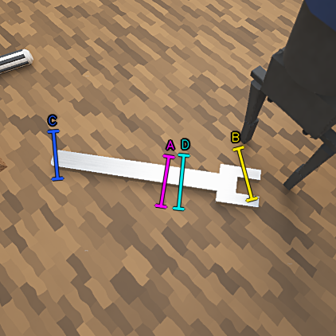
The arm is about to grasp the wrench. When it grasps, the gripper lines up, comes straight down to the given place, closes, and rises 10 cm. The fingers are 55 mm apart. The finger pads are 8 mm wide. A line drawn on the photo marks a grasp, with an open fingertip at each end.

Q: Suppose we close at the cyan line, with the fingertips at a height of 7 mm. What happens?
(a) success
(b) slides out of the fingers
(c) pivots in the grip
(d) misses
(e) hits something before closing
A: a
